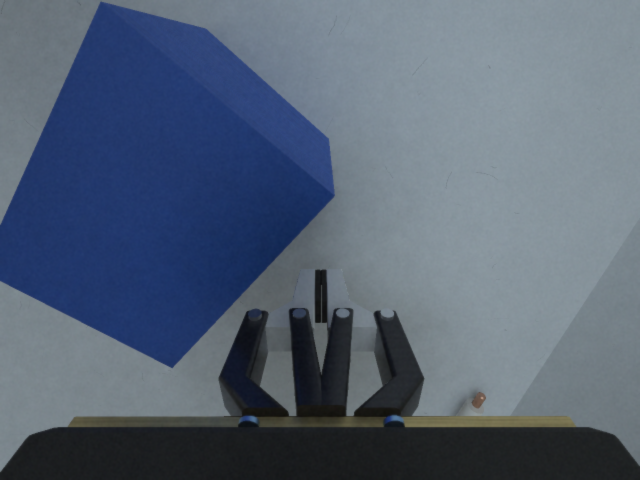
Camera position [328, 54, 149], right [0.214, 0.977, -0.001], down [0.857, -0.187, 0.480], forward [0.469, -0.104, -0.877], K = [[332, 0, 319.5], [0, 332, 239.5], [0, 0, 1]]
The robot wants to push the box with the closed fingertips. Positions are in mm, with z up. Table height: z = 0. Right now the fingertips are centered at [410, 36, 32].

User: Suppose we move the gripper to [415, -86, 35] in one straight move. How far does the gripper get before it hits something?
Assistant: About 13 mm

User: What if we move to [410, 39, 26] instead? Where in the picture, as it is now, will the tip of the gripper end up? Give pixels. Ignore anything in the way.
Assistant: [328, 271]

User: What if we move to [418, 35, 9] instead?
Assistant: [323, 266]

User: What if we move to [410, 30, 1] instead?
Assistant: [309, 247]

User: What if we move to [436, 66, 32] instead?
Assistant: [397, 314]

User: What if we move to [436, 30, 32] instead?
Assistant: [319, 326]

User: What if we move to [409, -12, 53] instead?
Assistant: [201, 331]
